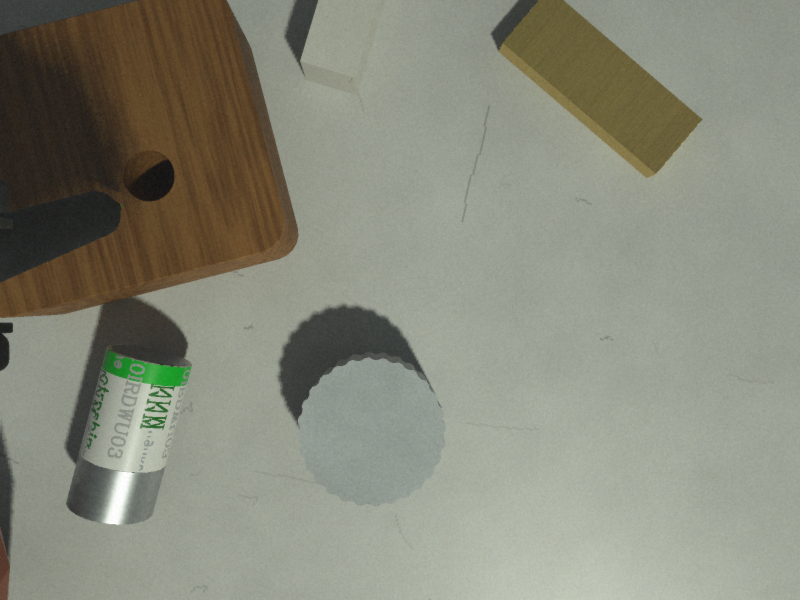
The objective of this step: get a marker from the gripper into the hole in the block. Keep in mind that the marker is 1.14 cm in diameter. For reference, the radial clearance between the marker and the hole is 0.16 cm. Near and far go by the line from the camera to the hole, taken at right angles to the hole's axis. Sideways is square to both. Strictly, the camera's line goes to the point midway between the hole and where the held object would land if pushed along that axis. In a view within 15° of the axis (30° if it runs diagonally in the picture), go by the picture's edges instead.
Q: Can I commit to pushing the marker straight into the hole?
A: No. Swing the marker's rear end 13° toward the top of the picture and 8° to the far side, pivoting on its leading end. Shift the marker 11.0 mm toward the top of the picture and 1.3 mm to the near side. Then push it straight in.
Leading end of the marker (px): [120, 206]
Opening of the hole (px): [149, 175]
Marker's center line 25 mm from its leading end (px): [83, 218]
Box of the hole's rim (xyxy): [123, 150, 174, 201]
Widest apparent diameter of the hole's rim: 51 px
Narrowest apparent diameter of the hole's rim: 51 px
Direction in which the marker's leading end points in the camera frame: [-0.05, -0.26, 0.96]
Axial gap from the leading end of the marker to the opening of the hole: 6.7 mm
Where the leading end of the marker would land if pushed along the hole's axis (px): [129, 209]
